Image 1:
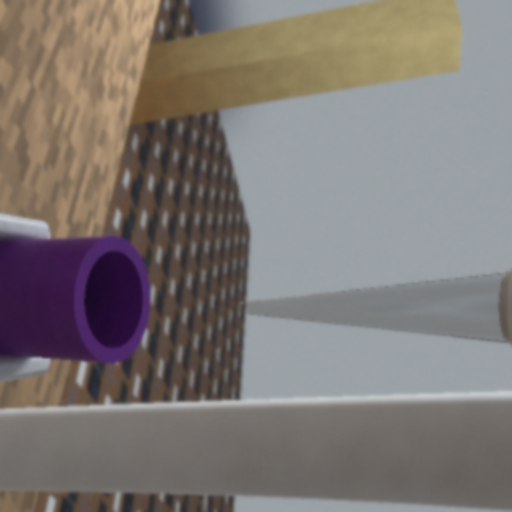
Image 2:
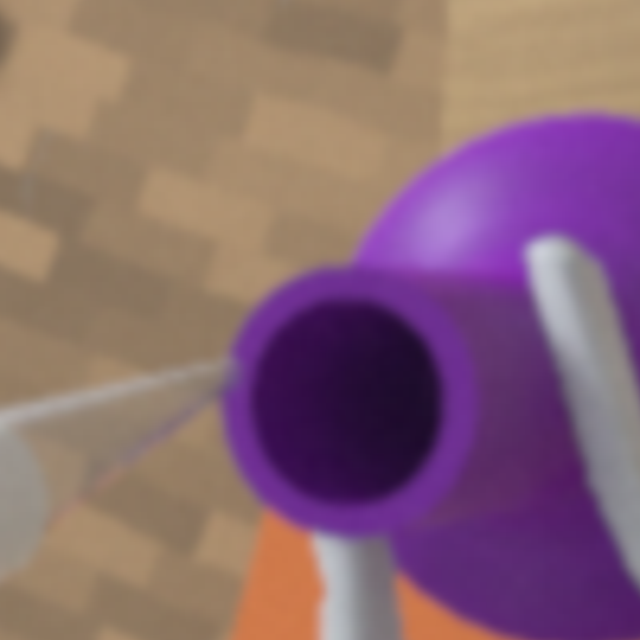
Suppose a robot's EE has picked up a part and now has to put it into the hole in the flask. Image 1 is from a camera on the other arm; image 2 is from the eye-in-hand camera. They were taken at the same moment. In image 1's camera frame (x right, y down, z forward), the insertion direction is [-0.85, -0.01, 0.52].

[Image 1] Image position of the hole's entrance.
[115, 299]
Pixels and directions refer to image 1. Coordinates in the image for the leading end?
[239, 308]
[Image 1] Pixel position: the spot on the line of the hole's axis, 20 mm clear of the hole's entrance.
[242, 301]
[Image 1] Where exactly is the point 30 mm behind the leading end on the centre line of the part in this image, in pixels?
[480, 307]
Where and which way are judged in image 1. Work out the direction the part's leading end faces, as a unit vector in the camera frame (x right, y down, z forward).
[-0.76, 0.01, 0.65]
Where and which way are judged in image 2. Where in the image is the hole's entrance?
[346, 402]
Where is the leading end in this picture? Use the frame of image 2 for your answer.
[229, 372]
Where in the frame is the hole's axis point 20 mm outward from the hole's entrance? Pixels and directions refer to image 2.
[219, 412]
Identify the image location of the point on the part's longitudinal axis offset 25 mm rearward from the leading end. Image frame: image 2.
[45, 459]
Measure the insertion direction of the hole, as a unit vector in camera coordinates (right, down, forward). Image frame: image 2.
[0.41, -0.10, 0.91]
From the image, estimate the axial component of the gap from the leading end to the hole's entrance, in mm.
19 mm
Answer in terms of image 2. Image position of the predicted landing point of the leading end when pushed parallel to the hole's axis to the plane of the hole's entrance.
[346, 367]
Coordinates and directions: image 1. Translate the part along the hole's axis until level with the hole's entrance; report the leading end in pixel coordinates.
[124, 305]
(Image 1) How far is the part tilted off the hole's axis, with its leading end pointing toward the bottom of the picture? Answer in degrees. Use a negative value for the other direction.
1
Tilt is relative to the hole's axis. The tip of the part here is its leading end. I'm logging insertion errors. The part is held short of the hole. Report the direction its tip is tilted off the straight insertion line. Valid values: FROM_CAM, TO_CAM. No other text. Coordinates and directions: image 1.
FROM_CAM
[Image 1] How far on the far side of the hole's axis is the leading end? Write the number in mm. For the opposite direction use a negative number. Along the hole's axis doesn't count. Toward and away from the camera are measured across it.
2
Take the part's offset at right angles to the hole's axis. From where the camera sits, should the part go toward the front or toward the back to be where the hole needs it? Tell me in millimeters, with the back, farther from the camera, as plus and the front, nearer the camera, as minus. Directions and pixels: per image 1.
-2 mm
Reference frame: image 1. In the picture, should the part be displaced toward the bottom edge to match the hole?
No
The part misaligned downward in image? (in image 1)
Yes
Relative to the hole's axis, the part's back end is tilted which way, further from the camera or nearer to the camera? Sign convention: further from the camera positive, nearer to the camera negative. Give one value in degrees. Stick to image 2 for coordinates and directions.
-1
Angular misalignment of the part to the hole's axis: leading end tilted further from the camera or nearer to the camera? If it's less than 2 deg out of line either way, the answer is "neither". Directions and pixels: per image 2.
neither
